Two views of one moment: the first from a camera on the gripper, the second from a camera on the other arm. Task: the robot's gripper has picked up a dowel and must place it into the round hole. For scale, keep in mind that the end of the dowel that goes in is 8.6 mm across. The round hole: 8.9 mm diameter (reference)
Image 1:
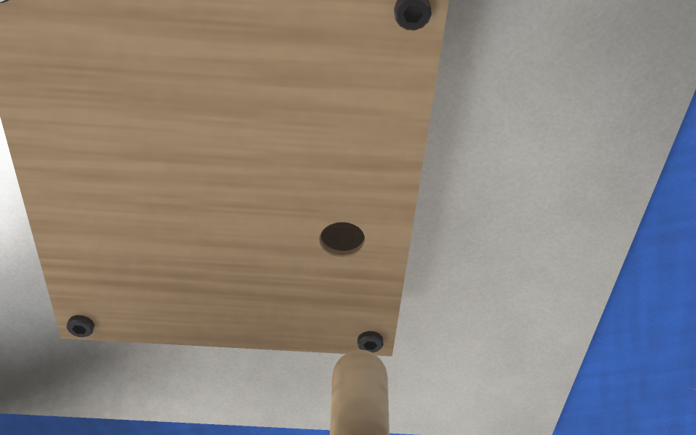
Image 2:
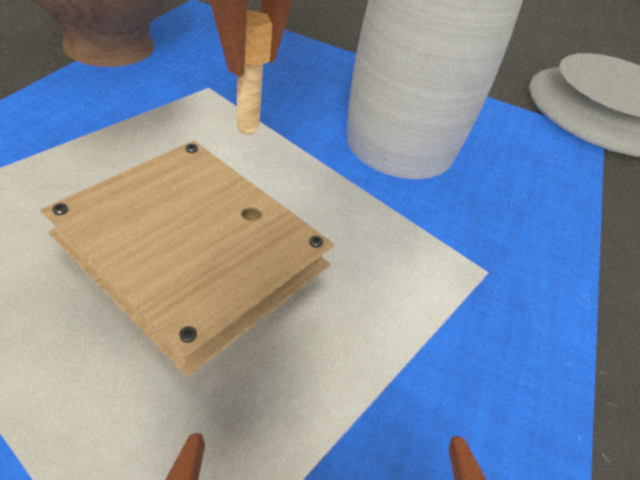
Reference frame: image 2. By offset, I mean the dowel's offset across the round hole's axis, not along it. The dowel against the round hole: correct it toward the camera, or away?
toward the camera

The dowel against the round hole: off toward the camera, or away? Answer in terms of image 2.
away

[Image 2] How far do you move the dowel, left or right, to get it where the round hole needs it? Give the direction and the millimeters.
3 mm right

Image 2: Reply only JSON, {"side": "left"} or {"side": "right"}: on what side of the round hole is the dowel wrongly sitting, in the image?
{"side": "left"}

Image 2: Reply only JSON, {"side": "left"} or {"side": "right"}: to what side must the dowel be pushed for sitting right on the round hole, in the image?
{"side": "right"}
